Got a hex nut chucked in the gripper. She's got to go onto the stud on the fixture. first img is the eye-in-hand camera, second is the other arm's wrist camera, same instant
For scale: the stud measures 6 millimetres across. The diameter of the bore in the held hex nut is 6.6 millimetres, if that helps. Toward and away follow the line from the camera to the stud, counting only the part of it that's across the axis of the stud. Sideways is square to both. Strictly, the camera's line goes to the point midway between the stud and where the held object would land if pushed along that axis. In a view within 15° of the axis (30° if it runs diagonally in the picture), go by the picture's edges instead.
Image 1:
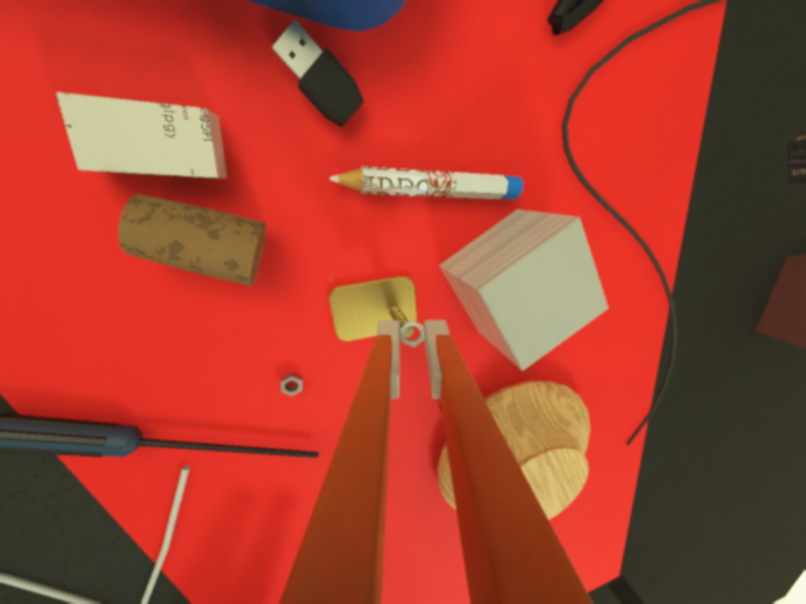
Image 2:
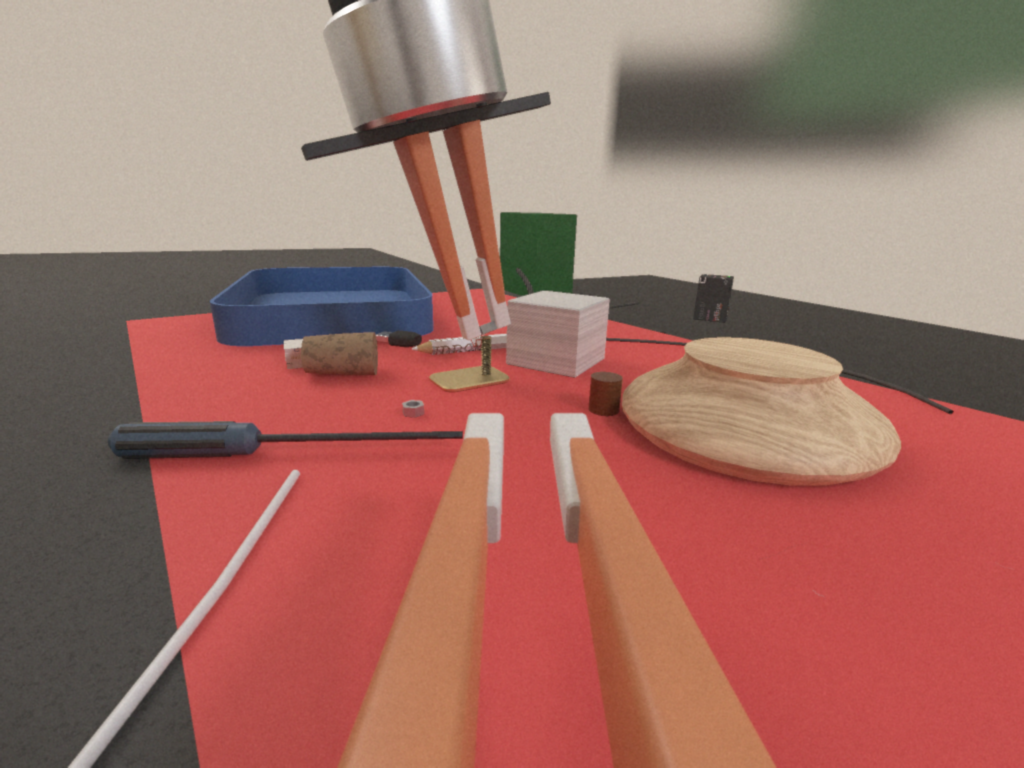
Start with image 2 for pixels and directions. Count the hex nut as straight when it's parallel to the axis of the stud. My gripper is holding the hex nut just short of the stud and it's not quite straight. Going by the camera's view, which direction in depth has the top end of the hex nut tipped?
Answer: Away from the camera
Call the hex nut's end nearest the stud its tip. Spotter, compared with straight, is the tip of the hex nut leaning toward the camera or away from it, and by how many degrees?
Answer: Toward the camera, 15°
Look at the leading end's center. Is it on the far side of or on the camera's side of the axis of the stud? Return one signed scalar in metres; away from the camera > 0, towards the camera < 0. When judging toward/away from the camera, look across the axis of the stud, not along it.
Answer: 0.0008
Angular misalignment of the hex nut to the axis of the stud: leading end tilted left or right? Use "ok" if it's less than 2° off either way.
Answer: Right
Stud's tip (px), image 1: (407,331)
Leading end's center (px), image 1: (412,332)
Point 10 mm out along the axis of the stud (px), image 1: (414,342)
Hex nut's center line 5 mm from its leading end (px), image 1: (412,333)
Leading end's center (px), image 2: (488,332)
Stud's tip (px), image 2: (486,336)
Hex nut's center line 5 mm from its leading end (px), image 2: (485,324)
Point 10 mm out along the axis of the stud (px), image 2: (486,319)
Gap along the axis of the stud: 0.0022 m
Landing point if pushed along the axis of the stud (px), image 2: (488,336)
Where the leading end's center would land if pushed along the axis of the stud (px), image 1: (410,330)
